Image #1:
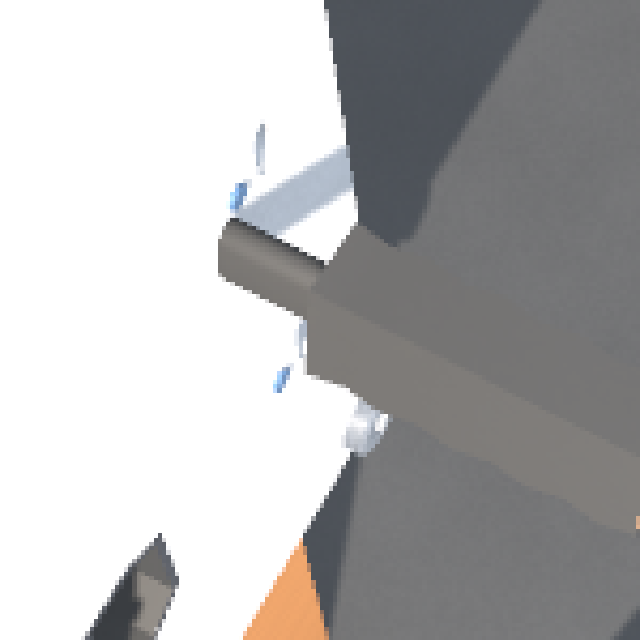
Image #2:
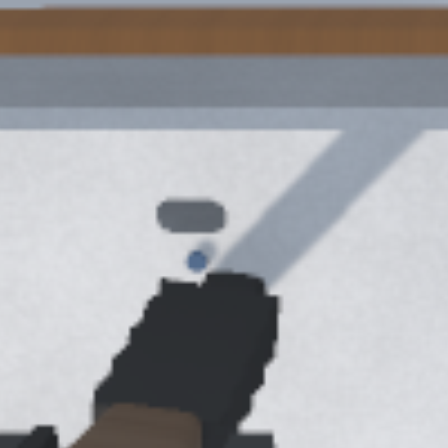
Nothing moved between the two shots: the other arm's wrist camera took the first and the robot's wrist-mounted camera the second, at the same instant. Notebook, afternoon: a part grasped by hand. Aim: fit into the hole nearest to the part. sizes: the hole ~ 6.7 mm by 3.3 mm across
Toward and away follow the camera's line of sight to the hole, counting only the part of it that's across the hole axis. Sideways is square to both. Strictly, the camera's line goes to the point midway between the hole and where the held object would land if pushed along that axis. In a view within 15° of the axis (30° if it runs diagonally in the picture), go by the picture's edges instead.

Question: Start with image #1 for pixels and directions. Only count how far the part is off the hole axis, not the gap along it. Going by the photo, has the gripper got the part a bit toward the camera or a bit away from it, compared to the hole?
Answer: A bit away from the camera, 1 mm.

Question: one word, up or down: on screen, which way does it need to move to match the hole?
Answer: up
